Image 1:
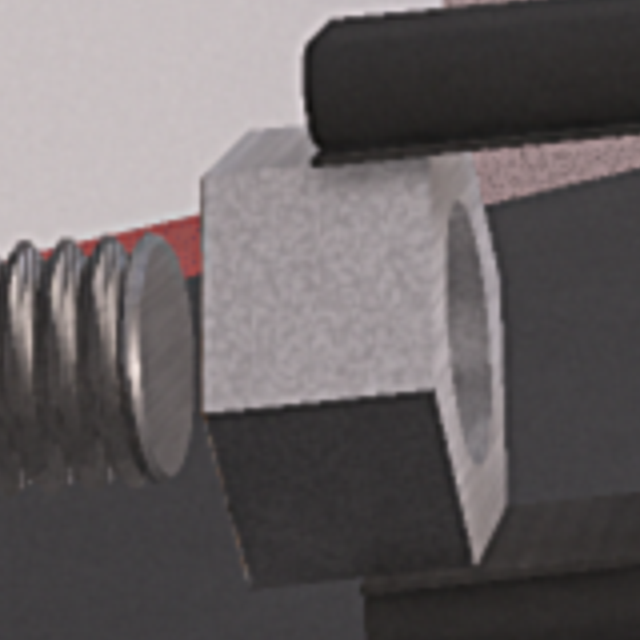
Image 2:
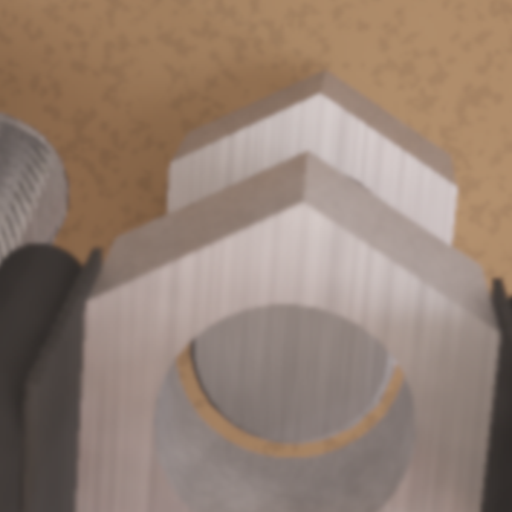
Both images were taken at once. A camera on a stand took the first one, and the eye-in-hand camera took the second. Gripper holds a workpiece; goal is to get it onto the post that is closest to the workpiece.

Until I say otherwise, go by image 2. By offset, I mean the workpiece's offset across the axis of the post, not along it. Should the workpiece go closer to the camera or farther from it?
Farther
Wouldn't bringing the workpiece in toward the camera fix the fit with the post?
No
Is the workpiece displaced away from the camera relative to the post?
No
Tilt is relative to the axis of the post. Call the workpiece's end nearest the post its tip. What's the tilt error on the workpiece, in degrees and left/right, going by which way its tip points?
2° left
